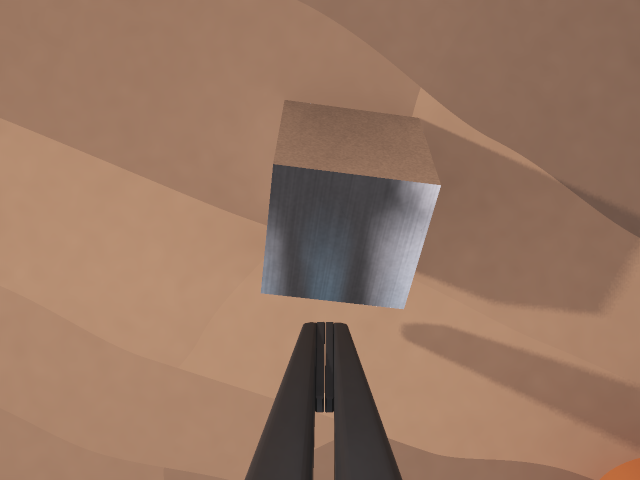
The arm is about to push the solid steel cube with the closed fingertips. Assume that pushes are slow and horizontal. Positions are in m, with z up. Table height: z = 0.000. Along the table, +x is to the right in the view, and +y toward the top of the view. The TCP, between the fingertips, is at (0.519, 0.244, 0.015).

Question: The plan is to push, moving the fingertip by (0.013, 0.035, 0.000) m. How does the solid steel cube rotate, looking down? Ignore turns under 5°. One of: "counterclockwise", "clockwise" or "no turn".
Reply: counterclockwise
